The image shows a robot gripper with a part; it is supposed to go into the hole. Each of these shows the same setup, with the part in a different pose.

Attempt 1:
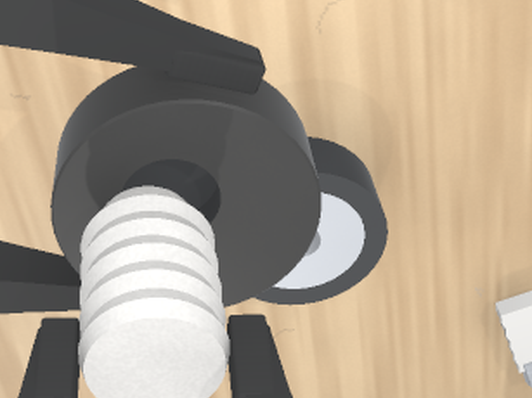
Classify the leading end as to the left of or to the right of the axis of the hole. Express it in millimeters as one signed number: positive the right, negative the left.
-4.8

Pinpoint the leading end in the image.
(146, 223)

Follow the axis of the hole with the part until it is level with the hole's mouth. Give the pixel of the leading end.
(146, 218)

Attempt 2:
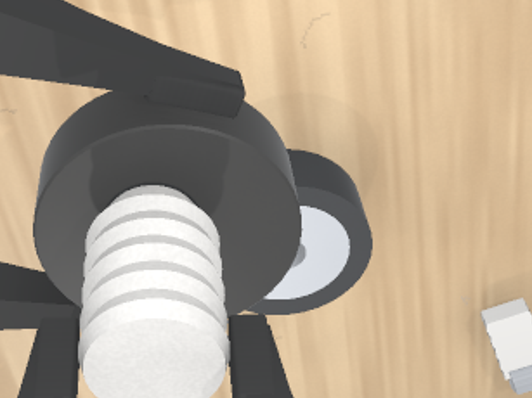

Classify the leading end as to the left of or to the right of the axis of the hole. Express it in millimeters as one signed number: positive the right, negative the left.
0.0

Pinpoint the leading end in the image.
(152, 222)

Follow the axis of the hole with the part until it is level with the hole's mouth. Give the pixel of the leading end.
(152, 221)

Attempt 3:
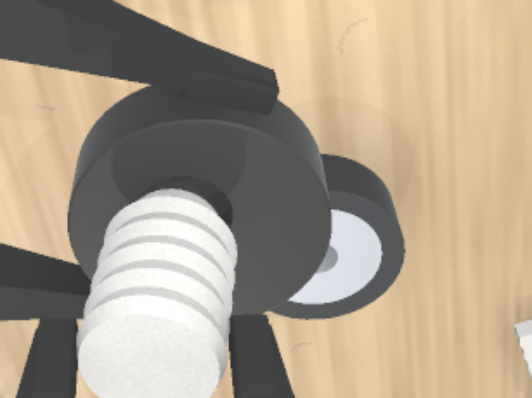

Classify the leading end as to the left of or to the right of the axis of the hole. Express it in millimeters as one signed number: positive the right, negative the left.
-1.8

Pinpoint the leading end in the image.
(174, 226)

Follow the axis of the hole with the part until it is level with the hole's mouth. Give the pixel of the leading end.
(174, 215)

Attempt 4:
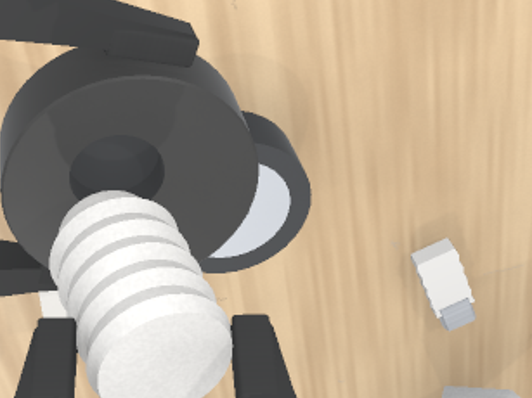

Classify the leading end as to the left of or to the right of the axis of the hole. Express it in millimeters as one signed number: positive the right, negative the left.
-4.3

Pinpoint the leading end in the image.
(104, 228)

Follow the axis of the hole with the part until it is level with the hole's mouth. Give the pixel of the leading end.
(99, 194)

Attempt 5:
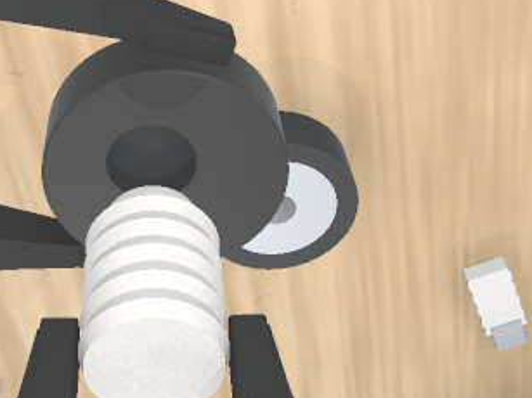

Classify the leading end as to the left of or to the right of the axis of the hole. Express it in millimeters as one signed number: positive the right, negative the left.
0.0

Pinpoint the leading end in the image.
(152, 223)

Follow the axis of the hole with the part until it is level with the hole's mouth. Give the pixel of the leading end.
(151, 163)

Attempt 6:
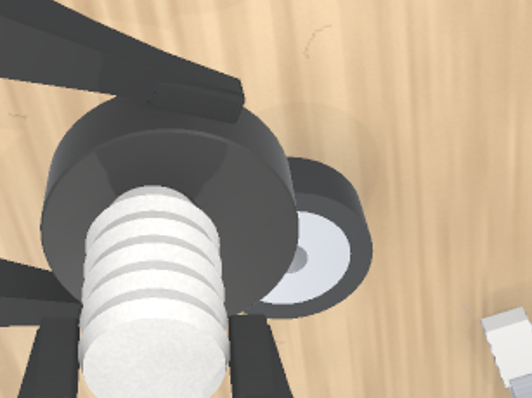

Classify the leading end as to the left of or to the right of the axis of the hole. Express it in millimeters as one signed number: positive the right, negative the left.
-0.5

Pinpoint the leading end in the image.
(152, 223)

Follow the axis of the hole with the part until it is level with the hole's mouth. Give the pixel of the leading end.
(152, 204)

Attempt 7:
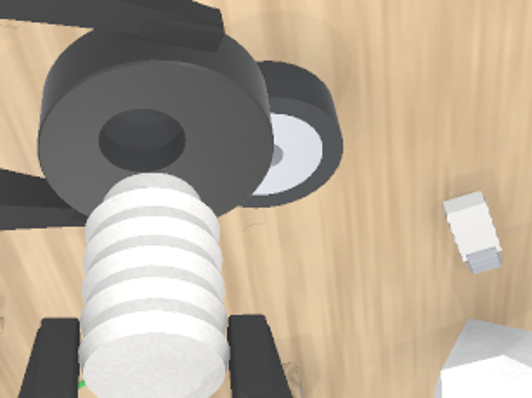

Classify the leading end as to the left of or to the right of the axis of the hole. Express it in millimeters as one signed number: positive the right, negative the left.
1.9

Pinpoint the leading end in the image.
(152, 206)

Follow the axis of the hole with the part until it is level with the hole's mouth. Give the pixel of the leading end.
(150, 106)

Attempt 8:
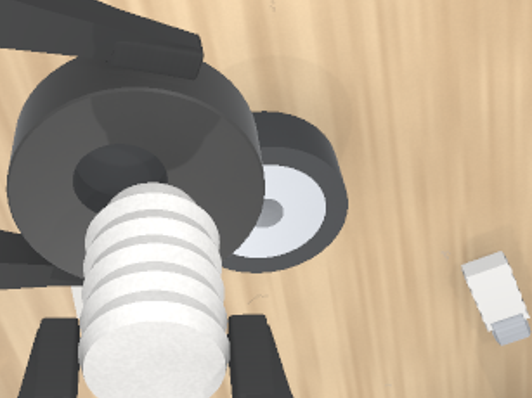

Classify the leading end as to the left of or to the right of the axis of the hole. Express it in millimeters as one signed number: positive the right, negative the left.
6.3

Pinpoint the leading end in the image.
(152, 219)

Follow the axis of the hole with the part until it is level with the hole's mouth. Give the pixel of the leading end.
(151, 184)
